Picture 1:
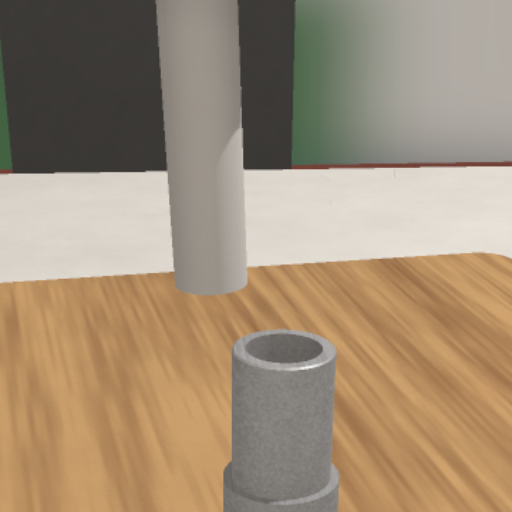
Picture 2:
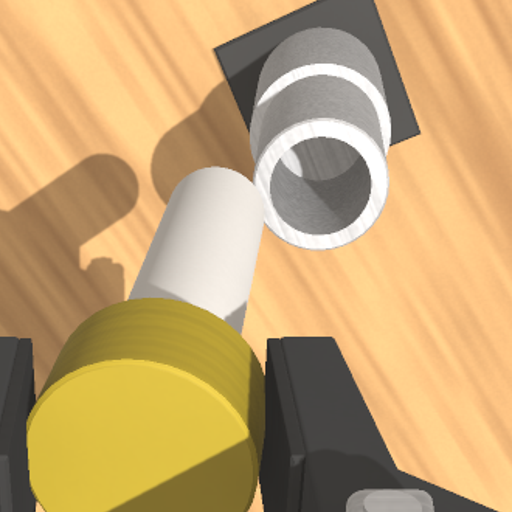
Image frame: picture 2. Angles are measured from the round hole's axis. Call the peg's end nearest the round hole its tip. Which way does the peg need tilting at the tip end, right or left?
Left
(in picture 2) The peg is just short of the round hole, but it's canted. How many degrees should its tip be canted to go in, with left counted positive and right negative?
+2°
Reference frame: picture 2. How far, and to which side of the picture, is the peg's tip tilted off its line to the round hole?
2° to the right
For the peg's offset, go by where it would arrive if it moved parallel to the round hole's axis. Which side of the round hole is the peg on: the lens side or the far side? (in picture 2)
the far side
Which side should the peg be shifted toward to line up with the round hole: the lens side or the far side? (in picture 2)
the lens side
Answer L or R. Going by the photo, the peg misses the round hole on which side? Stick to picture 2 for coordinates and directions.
L
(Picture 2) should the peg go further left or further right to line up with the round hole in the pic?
further right
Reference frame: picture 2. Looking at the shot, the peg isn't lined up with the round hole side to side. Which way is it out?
Left
